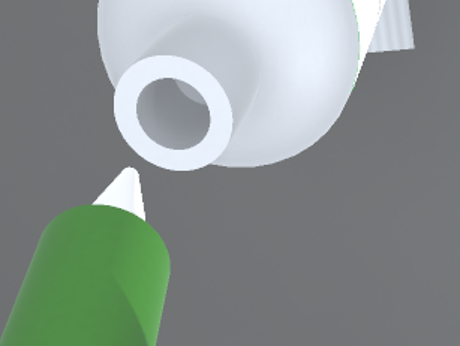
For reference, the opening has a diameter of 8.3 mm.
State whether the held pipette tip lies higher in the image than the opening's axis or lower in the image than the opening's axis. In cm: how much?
0.14 cm lower
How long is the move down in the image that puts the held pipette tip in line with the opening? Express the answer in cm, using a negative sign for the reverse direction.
-0.14
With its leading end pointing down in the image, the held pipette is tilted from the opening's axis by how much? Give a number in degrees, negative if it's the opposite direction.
-5
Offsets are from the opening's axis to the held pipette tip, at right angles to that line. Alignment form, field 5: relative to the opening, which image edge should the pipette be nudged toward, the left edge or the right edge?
Right edge
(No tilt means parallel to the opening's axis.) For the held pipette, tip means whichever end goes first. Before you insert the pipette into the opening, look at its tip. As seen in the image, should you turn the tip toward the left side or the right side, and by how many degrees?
The right side, 7 degrees
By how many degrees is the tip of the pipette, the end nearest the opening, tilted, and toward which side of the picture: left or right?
7° to the left
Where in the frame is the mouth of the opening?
[173, 114]
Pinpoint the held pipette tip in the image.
[130, 174]
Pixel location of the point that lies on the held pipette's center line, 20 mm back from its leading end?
[101, 271]
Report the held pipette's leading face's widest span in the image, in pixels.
16
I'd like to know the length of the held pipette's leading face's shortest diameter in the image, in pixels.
14
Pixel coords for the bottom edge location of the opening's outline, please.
[179, 149]
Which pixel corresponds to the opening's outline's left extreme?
[136, 114]
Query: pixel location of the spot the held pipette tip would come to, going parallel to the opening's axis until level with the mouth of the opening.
[166, 126]
